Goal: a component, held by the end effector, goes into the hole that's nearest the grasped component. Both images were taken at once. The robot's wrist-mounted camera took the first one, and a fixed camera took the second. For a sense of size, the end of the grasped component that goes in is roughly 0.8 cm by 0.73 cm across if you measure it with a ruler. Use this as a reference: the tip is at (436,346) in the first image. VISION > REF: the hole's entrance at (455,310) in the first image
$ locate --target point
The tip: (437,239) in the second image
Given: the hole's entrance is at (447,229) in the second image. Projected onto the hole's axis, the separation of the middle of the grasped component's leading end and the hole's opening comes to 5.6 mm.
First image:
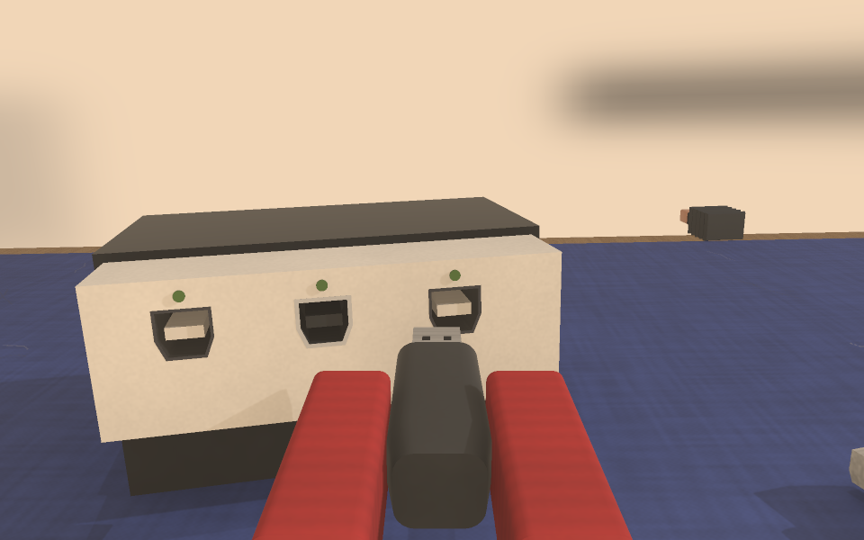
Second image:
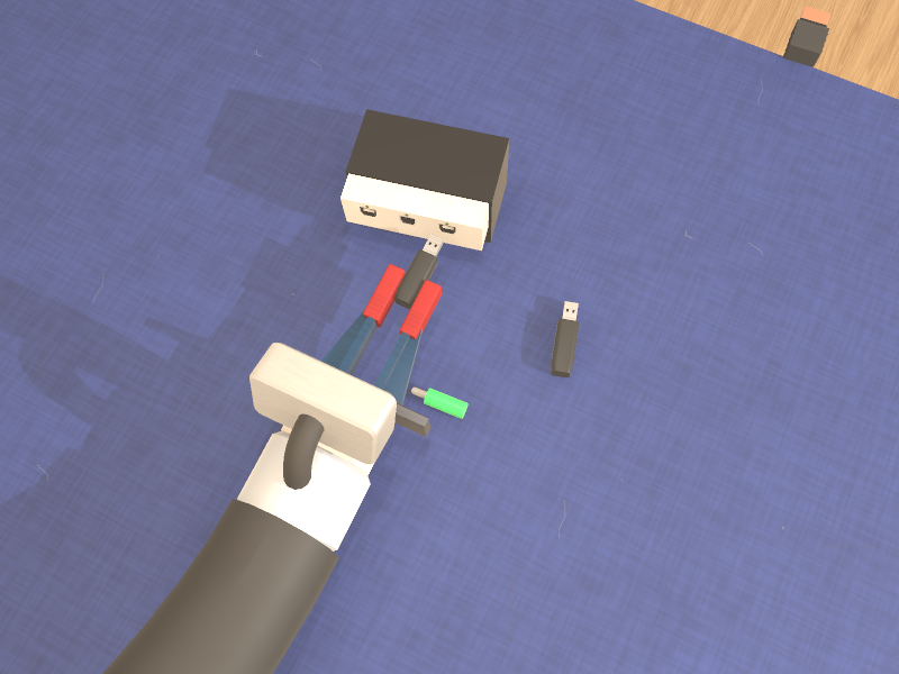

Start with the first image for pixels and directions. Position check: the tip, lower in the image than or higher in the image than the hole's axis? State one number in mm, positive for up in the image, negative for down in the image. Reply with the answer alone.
-4.5
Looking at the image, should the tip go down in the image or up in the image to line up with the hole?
Up
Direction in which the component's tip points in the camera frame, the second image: [0.43, -0.85, 0.31]
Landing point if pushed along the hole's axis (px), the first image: (430,335)
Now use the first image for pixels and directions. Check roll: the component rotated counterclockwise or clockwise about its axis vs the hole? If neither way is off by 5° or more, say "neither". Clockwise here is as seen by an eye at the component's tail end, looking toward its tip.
neither
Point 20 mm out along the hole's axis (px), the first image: (484,350)
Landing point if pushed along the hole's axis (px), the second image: (439,231)
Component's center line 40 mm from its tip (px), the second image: (406,297)
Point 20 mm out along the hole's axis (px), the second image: (438,259)
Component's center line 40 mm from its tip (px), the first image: (439,471)
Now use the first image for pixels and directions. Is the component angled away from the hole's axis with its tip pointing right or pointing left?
Right
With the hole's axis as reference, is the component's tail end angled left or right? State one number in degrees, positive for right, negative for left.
-11
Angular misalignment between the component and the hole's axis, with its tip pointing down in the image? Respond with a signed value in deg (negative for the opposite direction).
0
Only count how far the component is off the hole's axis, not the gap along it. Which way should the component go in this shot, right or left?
It should go right.
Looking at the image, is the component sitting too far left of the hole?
Yes
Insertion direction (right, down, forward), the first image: [-0.19, -0.25, 0.95]
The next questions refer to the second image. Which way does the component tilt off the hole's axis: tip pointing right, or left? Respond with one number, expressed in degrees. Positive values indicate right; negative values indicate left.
11
